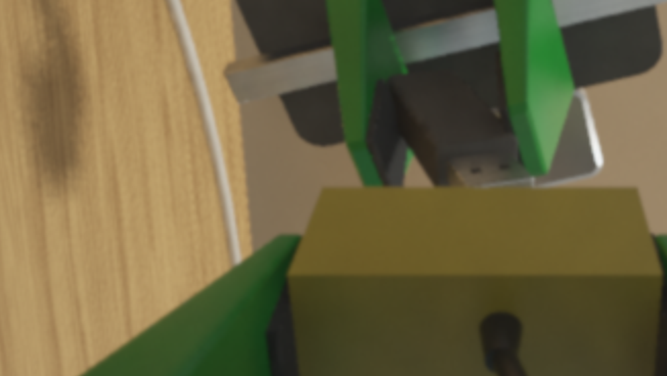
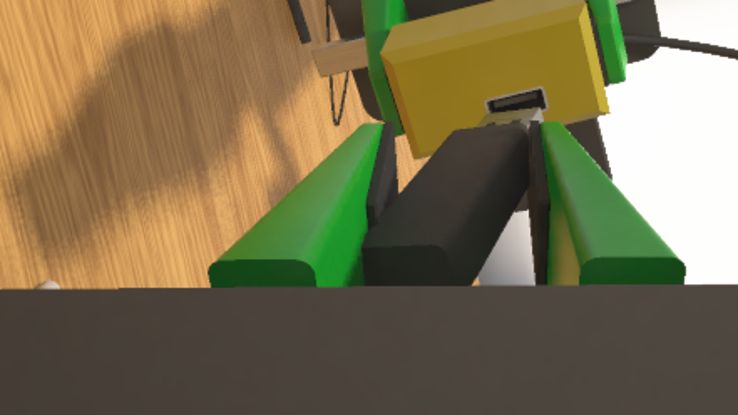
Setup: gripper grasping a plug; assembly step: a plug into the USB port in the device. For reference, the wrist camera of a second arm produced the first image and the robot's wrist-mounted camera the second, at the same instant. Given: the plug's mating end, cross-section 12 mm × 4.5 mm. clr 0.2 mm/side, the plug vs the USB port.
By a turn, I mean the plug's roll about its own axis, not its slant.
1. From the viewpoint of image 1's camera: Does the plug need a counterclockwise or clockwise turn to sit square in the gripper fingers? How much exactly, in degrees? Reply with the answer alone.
17° counterclockwise
